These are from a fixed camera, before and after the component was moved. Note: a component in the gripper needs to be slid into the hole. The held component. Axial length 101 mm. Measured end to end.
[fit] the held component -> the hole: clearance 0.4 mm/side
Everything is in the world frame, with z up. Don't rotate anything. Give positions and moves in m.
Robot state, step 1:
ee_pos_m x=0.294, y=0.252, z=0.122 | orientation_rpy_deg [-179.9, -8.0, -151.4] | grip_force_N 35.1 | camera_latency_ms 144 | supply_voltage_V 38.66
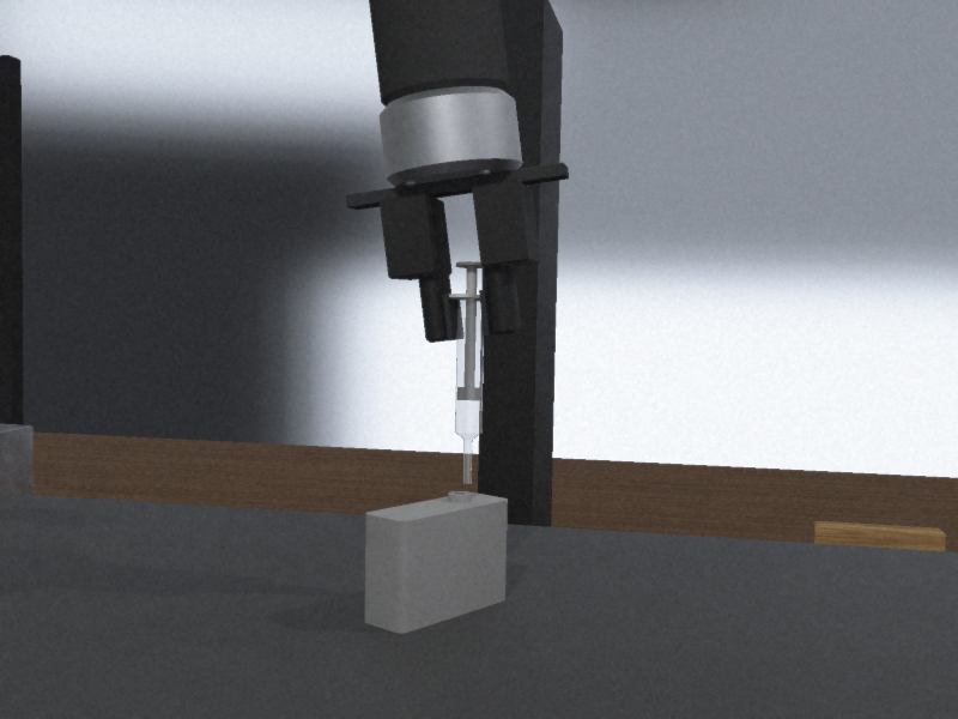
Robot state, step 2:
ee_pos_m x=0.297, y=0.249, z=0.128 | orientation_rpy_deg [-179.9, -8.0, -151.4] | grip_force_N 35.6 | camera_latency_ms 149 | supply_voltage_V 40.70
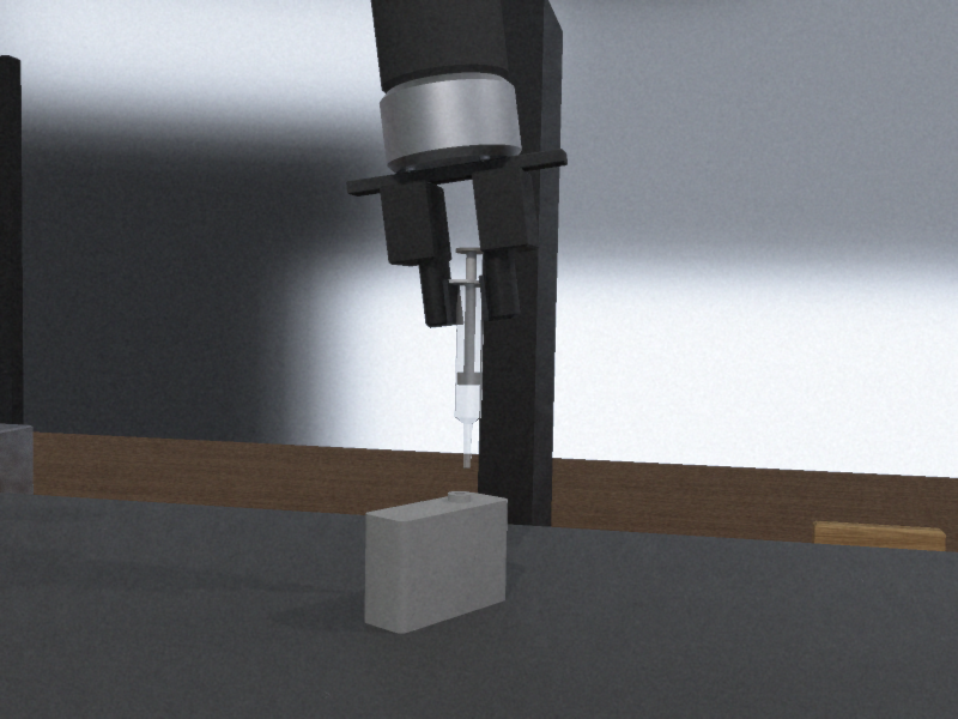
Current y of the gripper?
0.249
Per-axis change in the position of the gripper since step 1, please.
x=0.003, y=-0.003, z=0.006
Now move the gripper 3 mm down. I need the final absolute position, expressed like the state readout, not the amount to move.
x=0.297, y=0.249, z=0.125
